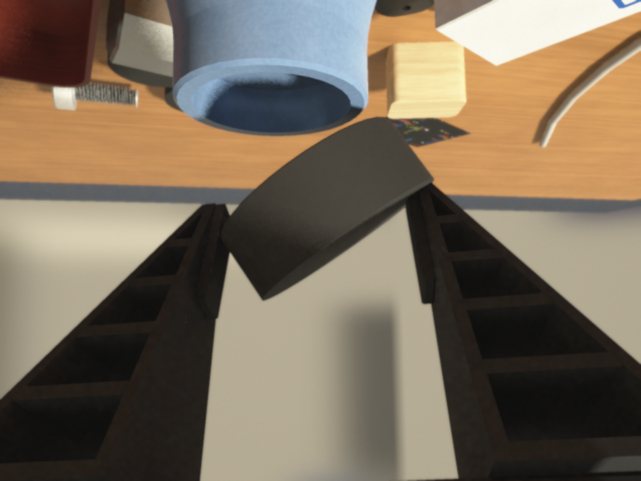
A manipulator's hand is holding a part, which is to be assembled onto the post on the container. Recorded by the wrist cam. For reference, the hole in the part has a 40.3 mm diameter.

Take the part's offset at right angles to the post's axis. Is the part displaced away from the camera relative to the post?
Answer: Yes
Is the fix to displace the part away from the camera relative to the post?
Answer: No
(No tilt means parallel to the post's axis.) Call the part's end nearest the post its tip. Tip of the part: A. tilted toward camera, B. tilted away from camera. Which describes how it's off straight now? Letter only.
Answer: B
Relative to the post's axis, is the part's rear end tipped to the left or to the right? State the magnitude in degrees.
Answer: 34° right
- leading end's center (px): (307, 183)
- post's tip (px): (272, 107)
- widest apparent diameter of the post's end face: 187 px
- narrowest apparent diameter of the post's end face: 71 px
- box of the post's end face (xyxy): [177, 65, 364, 136]
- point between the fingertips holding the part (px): (316, 206)
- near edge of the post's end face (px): (267, 64)
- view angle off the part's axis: 77°
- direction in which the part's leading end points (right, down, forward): [-0.57, -0.81, 0.12]
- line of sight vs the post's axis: 69°
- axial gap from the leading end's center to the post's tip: 14.2 mm
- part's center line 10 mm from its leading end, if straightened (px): (307, 229)
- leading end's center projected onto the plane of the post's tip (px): (306, 120)
